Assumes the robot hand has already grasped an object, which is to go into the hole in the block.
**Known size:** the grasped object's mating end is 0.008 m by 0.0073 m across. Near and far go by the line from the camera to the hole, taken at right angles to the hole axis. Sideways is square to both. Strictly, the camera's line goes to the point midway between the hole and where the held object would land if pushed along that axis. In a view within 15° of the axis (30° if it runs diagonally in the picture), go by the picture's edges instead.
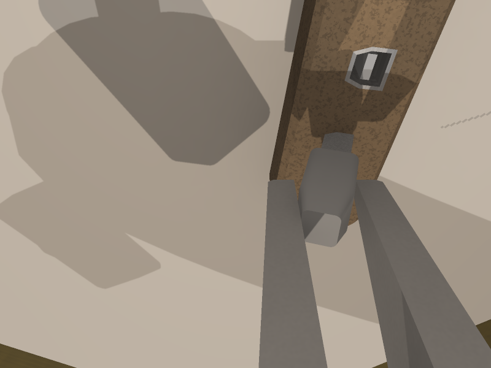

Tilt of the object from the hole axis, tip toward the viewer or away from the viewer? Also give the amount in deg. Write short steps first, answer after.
Tip at (337, 145)
30 mm back along its center line: (321, 221)
If it were straight, that would be at (359, 231)
The difference has a component of 15.6 px toward the viewer
At about 3.24 px/mm, that's 15.6 / 3.24 = 4.8 mm
Its rear end leans asin(4.8 / 30) = 9° that way, so its tip points away from the viewer
Answer: away, 9°
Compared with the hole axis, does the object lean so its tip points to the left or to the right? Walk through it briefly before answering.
Tip at (337, 145)
30 mm back along its center line: (321, 221)
If it were straight, that would be at (359, 231)
The difference has a component of 31.7 px to the left
At about 4.84 px/mm, that's 31.7 / 4.84 = 6.5 mm
Its rear end leans asin(6.5 / 30) = 13° that way, so its tip points to the right
Answer: right
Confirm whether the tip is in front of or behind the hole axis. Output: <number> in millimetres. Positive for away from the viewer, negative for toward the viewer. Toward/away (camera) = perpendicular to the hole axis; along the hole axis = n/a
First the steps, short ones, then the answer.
Tip at (337, 145), hole at (369, 68)
Gap along the axis ≈ 1.2 mm
Pushed straight in, it lands at (336, 142)
Its miss has a component of 58.1 px away from the viewer
Scale that way ≈ 3.35 px/mm
Offset = 58.1 / 3.35 = 17.3 mm
Answer: 17.3
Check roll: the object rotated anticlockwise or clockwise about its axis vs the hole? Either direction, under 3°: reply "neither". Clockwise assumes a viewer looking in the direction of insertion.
anticlockwise
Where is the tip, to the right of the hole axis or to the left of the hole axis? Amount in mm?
left, 12.8 mm
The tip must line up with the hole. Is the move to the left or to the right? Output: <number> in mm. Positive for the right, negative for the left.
12.8
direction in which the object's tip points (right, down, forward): [0.28, -0.60, 0.75]
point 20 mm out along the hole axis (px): (390, 116)
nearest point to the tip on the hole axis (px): (370, 71)
